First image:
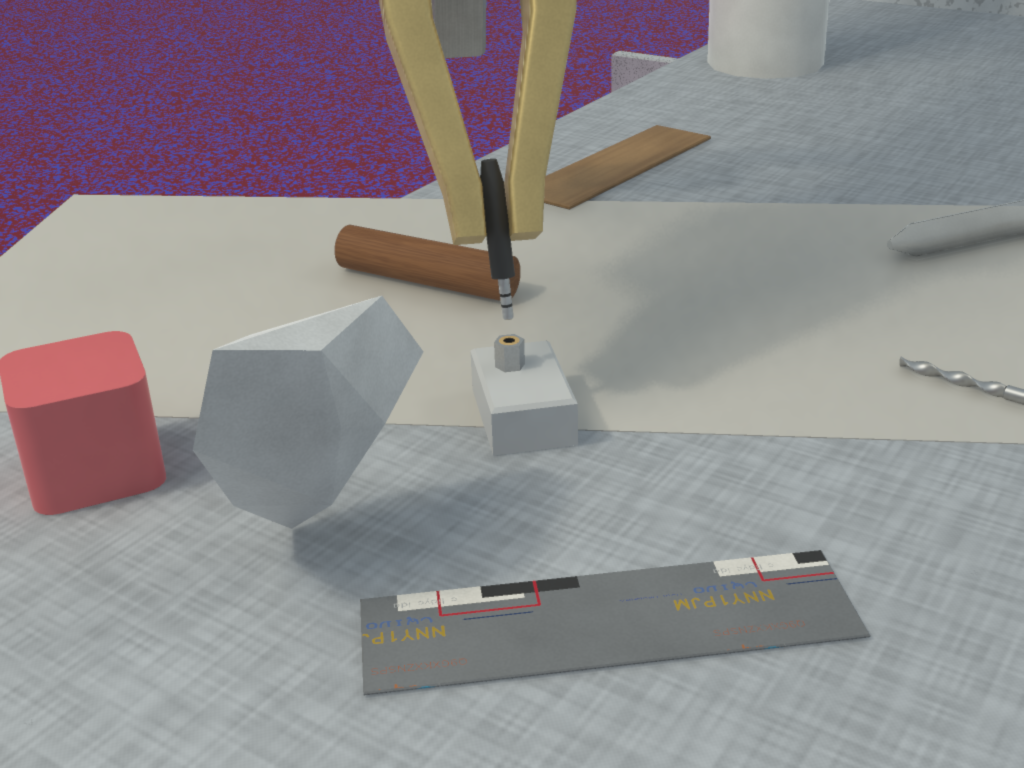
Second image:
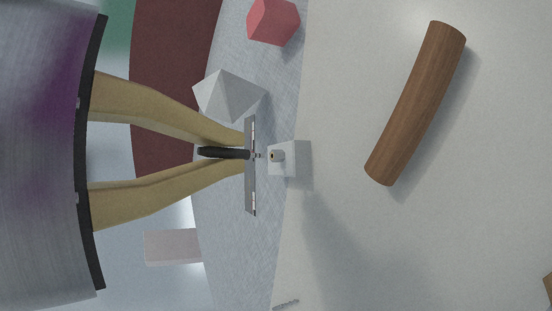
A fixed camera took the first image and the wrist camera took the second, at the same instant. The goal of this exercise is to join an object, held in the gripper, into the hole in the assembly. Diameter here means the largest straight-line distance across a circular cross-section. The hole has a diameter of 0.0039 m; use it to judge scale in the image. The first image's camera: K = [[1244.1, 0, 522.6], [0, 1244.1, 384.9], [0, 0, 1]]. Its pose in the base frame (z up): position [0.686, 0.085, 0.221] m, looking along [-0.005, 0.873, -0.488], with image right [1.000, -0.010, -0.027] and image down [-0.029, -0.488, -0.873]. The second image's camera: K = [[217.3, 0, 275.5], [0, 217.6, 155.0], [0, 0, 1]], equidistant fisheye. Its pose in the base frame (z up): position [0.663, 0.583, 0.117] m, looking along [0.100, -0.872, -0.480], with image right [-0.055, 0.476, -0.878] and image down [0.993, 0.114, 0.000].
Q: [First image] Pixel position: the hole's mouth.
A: [509, 340]
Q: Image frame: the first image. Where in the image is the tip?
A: [508, 319]
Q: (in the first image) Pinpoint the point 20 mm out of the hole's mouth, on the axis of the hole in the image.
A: [507, 283]
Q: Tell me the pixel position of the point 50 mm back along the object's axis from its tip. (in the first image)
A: [489, 161]
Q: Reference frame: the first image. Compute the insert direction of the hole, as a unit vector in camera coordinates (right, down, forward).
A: [0.03, 0.87, 0.49]
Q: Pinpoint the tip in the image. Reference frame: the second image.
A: [263, 156]
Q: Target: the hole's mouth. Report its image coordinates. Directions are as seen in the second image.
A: [272, 155]
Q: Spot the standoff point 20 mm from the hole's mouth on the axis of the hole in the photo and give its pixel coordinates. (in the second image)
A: [247, 155]
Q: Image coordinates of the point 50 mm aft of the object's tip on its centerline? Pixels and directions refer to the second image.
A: [199, 150]
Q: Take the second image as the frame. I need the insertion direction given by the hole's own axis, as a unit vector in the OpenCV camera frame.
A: [0.88, 0.00, 0.48]
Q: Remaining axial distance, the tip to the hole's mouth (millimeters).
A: 7 mm
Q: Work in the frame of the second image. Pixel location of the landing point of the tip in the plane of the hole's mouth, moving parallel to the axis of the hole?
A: [272, 156]
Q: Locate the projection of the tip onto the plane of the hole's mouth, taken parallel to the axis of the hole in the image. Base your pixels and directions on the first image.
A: [509, 339]
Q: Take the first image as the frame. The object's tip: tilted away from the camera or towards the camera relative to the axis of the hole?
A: towards
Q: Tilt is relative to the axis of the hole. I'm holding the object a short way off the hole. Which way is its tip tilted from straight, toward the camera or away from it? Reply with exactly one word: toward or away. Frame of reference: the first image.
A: toward
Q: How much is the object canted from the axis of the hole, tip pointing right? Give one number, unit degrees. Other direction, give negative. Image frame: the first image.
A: 5
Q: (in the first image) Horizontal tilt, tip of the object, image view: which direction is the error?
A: Right
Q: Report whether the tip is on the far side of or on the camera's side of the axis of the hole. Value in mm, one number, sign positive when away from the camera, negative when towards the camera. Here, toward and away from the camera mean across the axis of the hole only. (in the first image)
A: 1
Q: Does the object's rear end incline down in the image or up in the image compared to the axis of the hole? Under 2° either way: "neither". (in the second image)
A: up
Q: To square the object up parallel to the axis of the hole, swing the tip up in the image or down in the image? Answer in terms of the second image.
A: up
